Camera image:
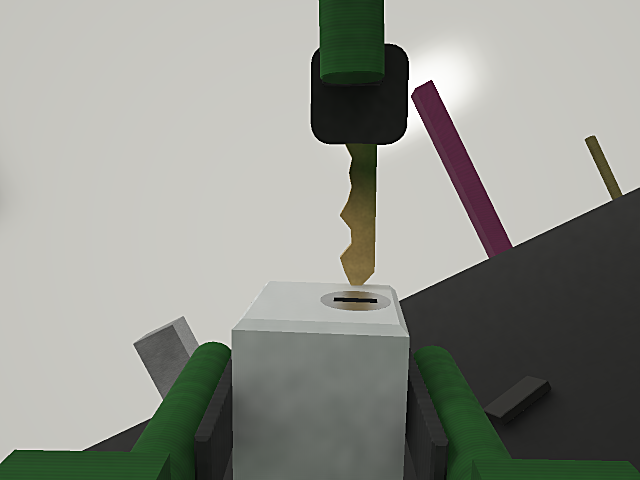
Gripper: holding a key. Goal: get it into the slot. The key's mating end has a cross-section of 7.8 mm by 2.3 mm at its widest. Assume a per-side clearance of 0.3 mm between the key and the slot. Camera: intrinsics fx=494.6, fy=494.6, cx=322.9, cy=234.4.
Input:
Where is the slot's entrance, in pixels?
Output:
[355, 300]

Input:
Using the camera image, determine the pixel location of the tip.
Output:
[356, 284]

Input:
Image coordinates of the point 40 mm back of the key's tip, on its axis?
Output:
[359, 97]

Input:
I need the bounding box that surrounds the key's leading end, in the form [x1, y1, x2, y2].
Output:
[350, 283, 361, 285]

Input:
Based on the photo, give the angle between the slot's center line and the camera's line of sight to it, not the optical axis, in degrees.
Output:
74 degrees

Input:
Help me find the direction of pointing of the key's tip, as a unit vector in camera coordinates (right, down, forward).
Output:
[-0.01, 0.99, 0.11]

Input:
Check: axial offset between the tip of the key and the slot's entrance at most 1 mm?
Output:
Yes

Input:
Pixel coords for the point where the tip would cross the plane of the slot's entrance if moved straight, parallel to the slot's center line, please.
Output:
[356, 285]

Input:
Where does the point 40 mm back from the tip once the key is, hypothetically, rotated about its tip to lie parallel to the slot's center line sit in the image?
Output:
[361, 96]

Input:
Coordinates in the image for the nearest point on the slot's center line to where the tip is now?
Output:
[355, 299]

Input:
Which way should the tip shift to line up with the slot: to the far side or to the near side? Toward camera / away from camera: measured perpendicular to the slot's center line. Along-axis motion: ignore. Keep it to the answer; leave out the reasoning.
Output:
Near side

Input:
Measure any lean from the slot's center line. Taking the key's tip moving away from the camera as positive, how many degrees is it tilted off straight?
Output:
-2°

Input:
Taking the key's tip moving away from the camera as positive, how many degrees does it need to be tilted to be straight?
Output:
2°

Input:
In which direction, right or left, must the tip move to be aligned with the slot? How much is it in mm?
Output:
0.0 mm

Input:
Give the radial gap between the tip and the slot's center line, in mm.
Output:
11.9 mm
